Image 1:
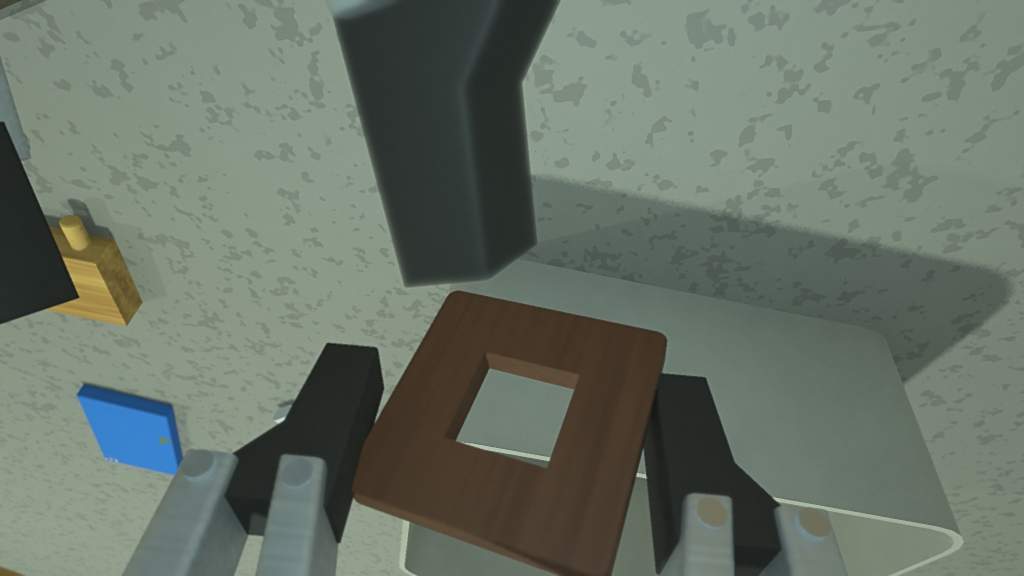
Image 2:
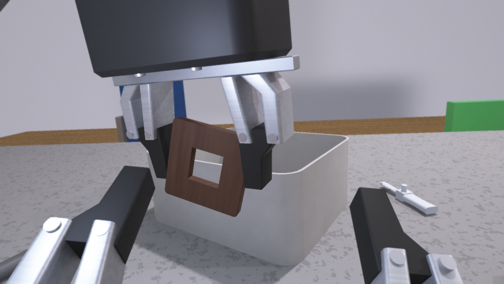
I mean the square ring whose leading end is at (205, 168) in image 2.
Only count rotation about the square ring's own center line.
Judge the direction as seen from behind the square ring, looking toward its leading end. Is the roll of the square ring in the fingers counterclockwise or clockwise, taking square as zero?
counterclockwise
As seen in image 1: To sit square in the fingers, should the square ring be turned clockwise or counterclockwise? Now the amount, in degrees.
counterclockwise, 16.3 degrees
